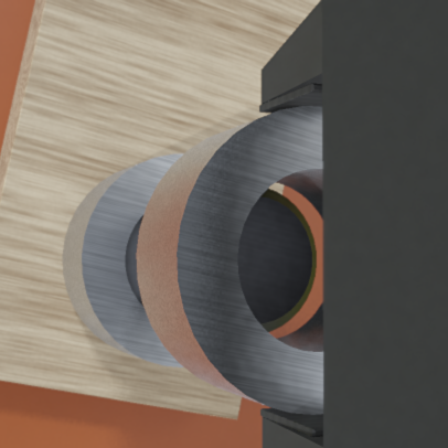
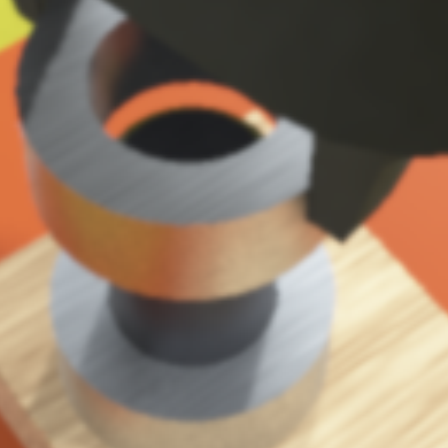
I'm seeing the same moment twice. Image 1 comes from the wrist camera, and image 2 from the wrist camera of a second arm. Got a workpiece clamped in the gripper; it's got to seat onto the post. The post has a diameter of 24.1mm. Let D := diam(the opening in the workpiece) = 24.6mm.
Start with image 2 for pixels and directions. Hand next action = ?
It's lined up and straight, so guide it straight on.
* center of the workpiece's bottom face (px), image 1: (263, 260)
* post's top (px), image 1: (256, 260)
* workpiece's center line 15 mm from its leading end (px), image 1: (313, 260)
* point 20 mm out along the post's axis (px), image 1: (323, 259)
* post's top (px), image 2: (191, 170)
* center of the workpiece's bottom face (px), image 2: (191, 159)
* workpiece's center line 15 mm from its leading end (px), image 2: (189, 88)
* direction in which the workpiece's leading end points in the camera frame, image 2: [-0.05, 0.58, 0.81]
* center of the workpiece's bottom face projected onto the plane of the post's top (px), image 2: (191, 170)
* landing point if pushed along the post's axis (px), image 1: (256, 260)
